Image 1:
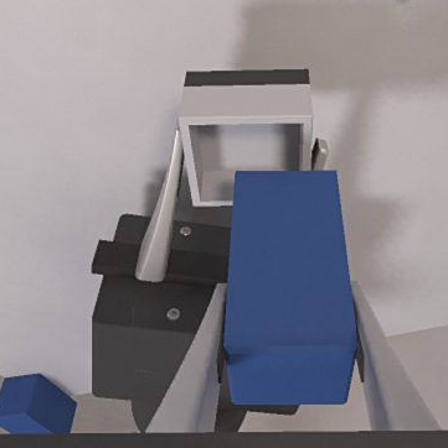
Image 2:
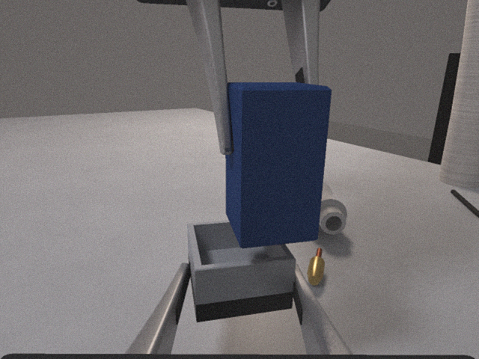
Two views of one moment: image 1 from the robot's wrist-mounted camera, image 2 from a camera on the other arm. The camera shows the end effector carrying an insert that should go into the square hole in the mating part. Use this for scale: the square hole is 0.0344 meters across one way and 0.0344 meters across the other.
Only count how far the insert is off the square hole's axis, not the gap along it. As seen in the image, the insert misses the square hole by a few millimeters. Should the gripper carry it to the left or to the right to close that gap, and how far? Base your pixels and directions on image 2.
To the left, 13.3 mm
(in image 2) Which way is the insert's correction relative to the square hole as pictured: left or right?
Left
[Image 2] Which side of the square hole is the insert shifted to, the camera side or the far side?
The camera side, 4.8 mm.
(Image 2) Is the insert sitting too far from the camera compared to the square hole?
No
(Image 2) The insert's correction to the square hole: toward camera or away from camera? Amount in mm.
Away from camera, 4.8 mm.
